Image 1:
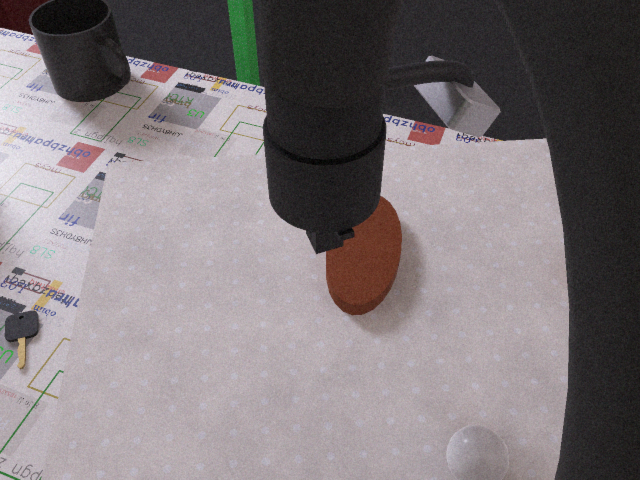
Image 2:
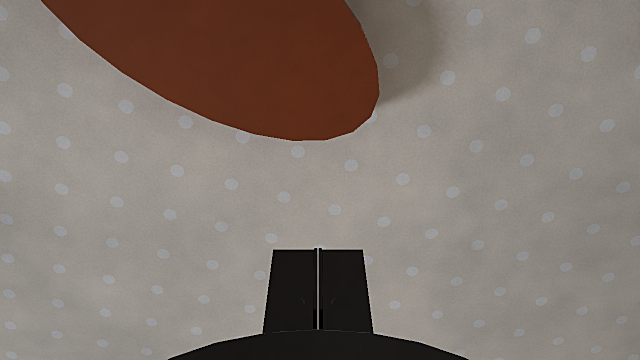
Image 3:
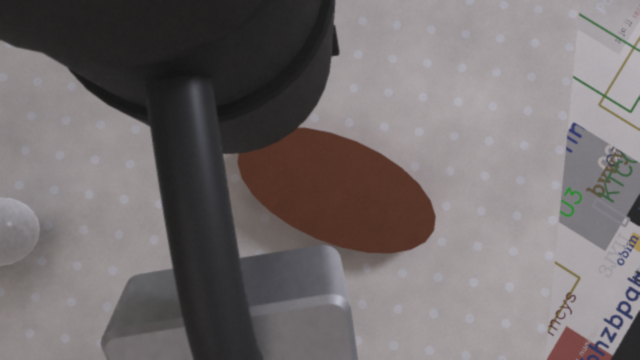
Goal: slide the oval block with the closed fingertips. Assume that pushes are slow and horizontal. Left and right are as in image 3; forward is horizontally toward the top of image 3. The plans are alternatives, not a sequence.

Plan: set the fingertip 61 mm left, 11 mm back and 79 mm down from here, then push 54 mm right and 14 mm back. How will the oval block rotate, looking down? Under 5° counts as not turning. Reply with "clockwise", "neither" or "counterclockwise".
neither

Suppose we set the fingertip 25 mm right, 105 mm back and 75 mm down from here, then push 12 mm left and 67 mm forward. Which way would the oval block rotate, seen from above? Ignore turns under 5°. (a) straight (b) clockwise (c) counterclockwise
b

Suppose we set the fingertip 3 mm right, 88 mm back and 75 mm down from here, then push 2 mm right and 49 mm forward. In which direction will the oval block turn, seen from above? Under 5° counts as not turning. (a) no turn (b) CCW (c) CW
c

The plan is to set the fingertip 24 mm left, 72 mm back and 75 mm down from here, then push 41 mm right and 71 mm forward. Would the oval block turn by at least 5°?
Yes.

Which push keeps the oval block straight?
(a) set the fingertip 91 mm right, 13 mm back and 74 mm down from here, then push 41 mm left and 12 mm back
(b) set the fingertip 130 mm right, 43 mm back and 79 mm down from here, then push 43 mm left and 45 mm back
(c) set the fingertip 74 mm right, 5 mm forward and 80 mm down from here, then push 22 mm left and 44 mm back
(c)

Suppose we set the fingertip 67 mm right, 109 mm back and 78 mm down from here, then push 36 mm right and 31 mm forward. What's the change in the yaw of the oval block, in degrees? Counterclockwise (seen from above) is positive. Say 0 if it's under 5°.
17
